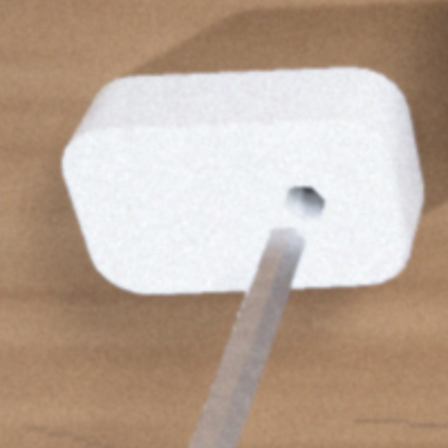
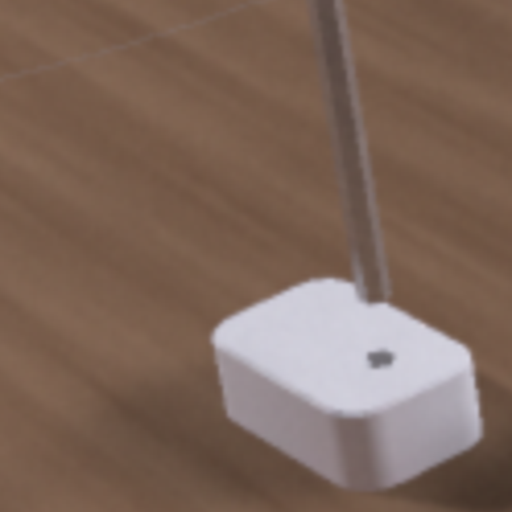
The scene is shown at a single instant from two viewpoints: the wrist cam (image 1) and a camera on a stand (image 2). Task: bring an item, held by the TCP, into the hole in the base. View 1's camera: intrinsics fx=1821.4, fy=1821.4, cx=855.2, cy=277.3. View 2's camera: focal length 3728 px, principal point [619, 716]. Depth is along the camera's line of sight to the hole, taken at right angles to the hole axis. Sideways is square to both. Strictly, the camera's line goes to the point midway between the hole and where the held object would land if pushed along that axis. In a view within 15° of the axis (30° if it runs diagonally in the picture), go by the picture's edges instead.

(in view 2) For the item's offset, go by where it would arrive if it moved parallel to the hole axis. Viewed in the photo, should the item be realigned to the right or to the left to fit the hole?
Left

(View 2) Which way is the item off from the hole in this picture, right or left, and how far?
Right, 0.7 mm
